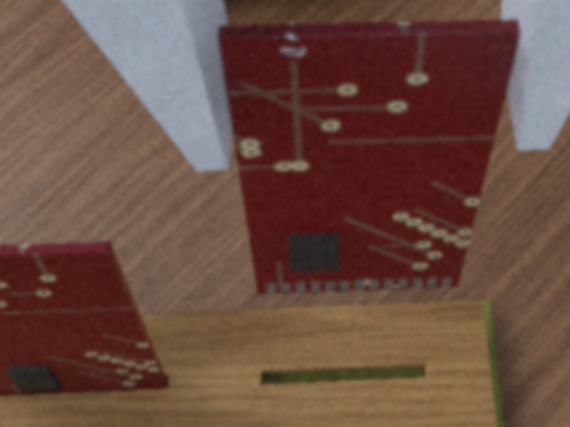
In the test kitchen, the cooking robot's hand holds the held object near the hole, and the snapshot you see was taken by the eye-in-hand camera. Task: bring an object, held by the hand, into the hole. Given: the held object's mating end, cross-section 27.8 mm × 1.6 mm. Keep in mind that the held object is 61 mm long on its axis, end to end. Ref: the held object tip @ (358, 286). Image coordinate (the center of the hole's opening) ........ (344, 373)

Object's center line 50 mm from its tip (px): (367, 94)
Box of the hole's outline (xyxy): [261, 363, 426, 384]
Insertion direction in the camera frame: [-0.05, 0.57, 0.82]
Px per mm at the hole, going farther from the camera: 5.8
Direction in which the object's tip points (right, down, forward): [-0.05, 0.57, 0.82]
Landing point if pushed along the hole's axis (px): (353, 381)
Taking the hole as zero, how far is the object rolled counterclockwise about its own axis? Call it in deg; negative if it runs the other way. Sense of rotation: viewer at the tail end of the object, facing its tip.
0
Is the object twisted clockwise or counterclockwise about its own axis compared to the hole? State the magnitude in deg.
0 degrees
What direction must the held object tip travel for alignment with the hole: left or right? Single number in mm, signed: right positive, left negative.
-1.6
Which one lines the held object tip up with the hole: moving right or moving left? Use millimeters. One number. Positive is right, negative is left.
-1.6
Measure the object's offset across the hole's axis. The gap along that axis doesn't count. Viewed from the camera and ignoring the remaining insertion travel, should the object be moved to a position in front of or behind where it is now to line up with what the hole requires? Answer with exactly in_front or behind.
behind
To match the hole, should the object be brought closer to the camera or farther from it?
Farther
